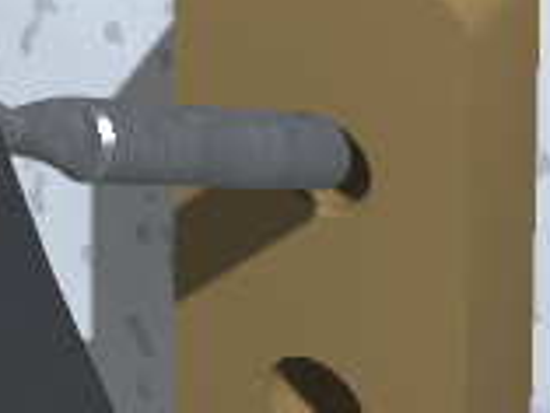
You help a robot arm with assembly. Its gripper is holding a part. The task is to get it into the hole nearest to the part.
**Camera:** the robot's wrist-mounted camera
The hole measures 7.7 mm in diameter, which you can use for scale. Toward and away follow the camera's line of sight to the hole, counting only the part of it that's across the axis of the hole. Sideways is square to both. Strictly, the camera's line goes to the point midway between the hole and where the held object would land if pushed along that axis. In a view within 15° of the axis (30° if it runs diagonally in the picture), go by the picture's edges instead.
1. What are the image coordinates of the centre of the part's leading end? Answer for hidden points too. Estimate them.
(319, 152)
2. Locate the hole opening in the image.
(317, 164)
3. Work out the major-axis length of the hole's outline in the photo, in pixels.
109
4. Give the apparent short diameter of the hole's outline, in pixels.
77
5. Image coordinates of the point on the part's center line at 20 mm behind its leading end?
(166, 143)
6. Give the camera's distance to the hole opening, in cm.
14.3 cm
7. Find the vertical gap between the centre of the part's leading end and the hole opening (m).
0.0024
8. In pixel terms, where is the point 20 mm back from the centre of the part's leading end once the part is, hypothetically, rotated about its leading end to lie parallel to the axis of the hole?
(208, 254)
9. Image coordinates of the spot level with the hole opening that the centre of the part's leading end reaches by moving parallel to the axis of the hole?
(331, 141)
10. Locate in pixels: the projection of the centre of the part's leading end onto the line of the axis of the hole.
(305, 175)
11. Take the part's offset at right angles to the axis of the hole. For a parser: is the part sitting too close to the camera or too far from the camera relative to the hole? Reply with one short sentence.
It is too close to the camera.
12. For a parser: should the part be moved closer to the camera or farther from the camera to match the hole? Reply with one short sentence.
It should be moved farther from the camera.
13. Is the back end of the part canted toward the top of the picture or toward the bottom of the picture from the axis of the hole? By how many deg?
20.0 deg up
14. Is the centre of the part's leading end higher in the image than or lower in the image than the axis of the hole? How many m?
0.0005 m higher
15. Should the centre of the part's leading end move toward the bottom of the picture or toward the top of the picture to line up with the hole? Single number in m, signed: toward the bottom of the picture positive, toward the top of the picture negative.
0.0005
